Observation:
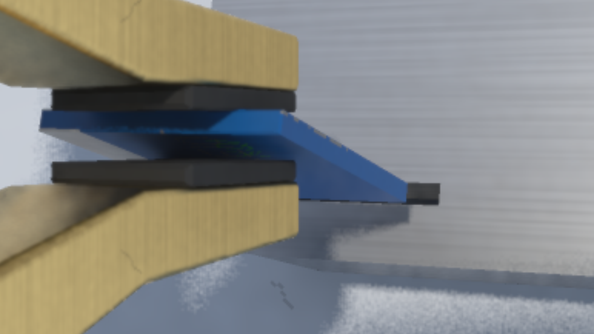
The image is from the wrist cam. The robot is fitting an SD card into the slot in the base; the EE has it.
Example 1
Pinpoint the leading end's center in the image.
(303, 189)
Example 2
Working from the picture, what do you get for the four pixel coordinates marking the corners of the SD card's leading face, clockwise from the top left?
(209, 176), (408, 183), (406, 203), (206, 195)
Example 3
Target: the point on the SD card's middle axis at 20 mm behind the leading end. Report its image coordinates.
(219, 150)
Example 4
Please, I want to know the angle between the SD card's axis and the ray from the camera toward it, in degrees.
26.0
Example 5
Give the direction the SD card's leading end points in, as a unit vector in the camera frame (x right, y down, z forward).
[0.40, 0.22, 0.89]
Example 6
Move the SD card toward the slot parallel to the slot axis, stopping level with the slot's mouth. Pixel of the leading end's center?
(339, 203)
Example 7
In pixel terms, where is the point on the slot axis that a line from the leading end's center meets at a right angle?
(305, 176)
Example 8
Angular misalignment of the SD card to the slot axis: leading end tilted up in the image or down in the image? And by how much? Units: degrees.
1.5° down
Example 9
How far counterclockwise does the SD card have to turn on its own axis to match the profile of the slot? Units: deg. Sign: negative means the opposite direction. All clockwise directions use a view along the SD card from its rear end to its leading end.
0.0
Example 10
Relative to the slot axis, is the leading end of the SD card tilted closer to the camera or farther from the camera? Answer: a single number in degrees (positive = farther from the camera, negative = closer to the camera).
0.7
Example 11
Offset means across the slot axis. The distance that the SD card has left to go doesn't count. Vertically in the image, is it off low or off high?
Low
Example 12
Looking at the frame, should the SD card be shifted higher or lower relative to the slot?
Higher
